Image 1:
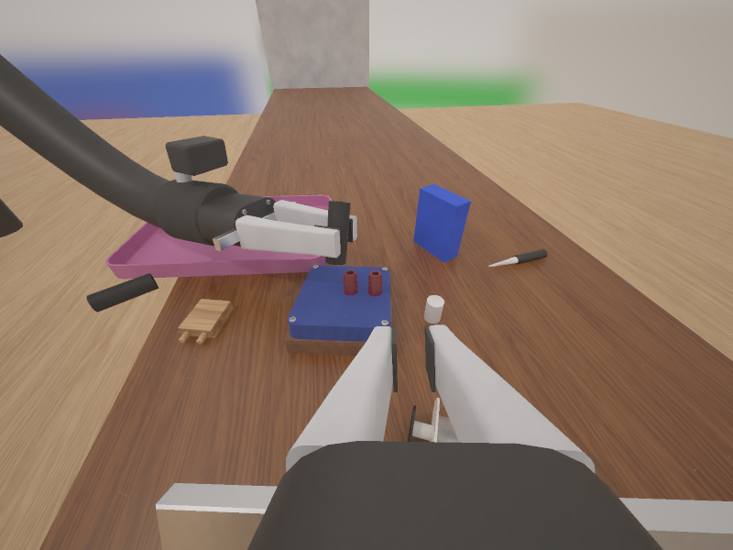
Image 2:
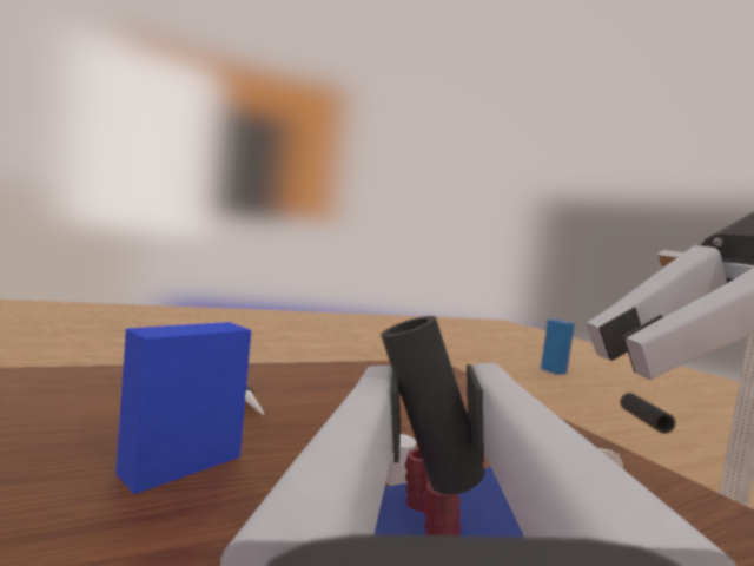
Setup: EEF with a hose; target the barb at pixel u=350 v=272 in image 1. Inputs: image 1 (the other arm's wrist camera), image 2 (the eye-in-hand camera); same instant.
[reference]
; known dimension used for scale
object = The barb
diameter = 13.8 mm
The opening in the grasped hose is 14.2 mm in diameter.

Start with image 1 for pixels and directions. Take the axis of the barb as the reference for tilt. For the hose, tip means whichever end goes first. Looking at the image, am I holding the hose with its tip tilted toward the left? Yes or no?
Yes
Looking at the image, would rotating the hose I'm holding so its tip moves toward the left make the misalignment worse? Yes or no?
Yes
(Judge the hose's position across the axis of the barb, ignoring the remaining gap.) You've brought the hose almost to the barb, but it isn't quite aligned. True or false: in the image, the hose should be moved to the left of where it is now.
False
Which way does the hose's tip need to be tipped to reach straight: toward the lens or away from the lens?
Away from the lens, by 14°.
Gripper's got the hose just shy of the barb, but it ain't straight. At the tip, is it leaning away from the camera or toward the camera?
Toward
